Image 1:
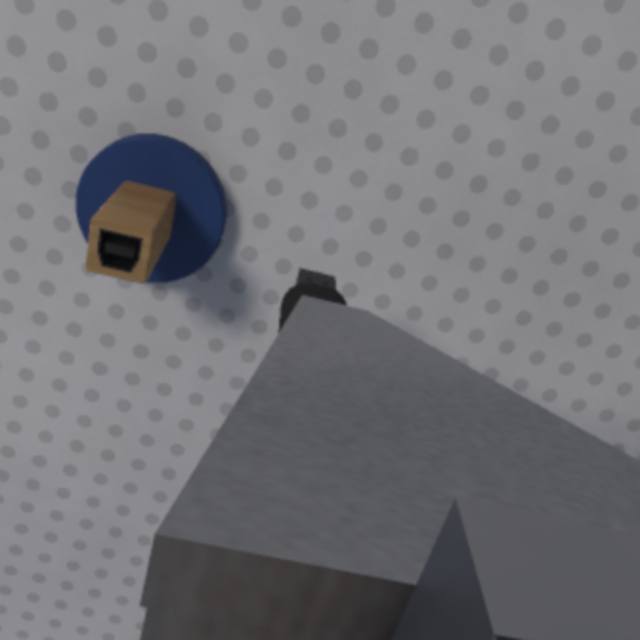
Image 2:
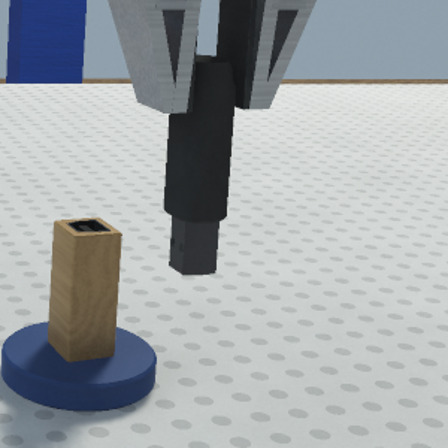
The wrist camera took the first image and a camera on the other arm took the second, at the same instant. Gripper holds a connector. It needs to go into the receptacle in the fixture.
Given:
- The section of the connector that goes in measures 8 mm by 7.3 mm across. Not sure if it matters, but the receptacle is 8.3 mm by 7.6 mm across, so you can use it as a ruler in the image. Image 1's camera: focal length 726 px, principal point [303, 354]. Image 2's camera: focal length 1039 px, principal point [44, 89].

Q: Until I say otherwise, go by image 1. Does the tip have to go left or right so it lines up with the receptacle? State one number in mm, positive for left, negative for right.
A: 42
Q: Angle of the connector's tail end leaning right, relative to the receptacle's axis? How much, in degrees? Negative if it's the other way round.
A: 0.0
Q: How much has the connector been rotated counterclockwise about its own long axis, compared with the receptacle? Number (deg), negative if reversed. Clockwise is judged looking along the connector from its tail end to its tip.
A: -0.2
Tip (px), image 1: [313, 286]
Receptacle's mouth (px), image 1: [118, 251]
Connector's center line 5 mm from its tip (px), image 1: [313, 295]
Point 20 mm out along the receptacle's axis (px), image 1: [95, 285]
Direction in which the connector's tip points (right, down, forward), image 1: [0.00, -0.47, 0.88]
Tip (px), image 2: [190, 269]
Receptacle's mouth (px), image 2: [87, 226]
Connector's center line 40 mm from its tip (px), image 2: [203, 80]
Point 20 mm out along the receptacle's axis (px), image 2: [92, 147]
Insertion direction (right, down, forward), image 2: [-0.05, 0.98, 0.18]
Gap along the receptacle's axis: 4 mm
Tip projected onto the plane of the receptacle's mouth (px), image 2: [189, 286]
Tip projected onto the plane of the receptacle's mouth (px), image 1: [313, 280]
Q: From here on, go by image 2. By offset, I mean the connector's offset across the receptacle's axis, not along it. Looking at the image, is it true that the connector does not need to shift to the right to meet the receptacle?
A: Yes
